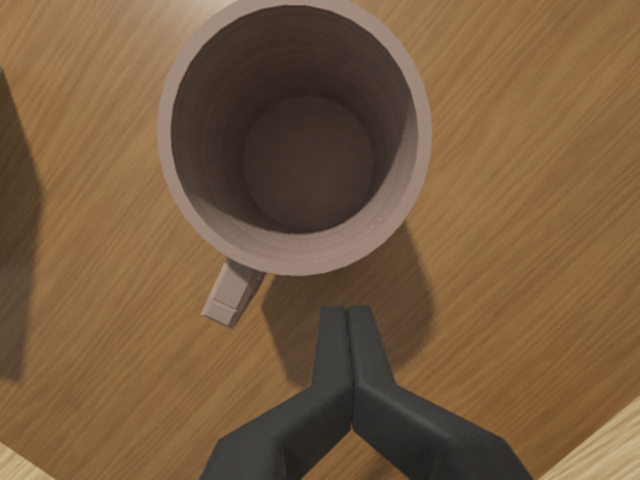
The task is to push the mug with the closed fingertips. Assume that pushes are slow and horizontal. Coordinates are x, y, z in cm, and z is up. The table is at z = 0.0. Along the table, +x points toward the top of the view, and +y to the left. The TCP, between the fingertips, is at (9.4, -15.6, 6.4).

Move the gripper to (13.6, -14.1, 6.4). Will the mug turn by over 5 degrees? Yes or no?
No

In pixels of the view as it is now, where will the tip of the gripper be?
(299, 199)

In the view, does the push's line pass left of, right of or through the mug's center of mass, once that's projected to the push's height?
Through it

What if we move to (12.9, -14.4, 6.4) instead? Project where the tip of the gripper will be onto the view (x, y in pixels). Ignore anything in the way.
(308, 224)

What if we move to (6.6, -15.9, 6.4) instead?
(353, 405)
